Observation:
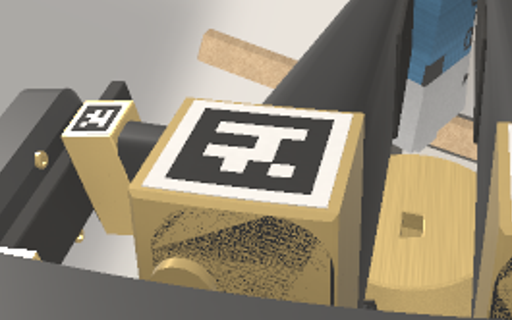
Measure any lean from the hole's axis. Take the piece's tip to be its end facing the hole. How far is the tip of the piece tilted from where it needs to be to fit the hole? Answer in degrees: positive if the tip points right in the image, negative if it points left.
-6°
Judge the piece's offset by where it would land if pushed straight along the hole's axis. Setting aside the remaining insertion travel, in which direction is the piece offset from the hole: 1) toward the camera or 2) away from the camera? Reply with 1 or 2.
1
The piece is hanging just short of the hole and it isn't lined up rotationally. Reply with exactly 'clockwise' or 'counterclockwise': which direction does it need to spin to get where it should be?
counterclockwise
